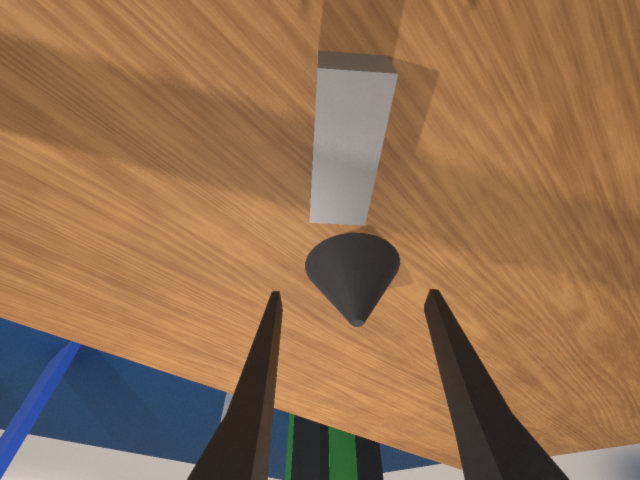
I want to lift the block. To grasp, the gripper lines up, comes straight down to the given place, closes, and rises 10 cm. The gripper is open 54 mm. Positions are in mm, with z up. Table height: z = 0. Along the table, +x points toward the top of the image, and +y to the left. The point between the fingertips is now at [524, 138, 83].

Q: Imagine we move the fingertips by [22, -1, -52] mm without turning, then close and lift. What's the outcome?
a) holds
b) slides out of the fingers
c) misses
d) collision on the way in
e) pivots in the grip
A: c

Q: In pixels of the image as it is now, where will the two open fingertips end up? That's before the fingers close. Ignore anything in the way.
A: [289, 173] and [411, 170]

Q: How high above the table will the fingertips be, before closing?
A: 31 mm

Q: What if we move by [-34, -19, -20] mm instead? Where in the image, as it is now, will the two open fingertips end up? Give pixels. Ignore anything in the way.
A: [328, 306] and [438, 305]

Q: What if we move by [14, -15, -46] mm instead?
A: [320, 195] and [441, 193]

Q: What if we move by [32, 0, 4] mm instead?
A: [270, 246] and [455, 243]

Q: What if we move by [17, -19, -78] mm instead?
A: [329, 154] and [434, 152]

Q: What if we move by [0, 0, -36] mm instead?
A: [288, 233] and [407, 232]

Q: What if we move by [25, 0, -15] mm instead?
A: [279, 221] and [432, 218]

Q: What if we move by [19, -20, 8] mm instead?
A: [336, 285] and [511, 283]

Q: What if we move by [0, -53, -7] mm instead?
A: [418, 284] and [558, 282]
